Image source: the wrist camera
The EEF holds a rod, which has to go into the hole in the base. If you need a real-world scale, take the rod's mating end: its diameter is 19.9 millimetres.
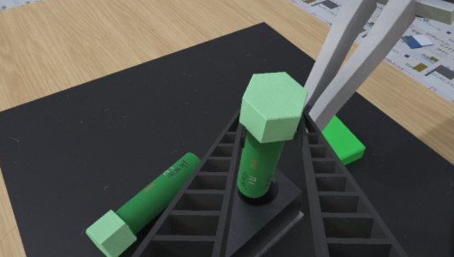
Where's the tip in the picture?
(253, 182)
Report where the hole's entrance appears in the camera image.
(258, 188)
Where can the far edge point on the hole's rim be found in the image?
(257, 173)
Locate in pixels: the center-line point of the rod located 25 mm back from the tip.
(258, 162)
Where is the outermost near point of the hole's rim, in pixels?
(259, 204)
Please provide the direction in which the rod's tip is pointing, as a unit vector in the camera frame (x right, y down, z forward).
[-0.14, 0.59, 0.80]
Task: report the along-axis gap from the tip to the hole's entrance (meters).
0.0118
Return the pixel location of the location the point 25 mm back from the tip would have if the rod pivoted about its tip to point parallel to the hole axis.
(251, 160)
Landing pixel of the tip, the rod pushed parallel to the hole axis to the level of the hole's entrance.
(254, 191)
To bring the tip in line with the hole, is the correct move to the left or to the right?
right
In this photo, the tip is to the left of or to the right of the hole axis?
left
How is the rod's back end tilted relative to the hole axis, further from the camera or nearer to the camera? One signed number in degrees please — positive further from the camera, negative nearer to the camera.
-4.5
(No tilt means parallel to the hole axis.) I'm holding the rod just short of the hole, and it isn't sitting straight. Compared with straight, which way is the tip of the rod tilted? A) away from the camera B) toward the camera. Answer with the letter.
A
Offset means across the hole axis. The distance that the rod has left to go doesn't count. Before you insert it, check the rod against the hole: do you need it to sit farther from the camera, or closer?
Farther
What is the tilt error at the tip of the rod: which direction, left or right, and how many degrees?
Left, 8.4°
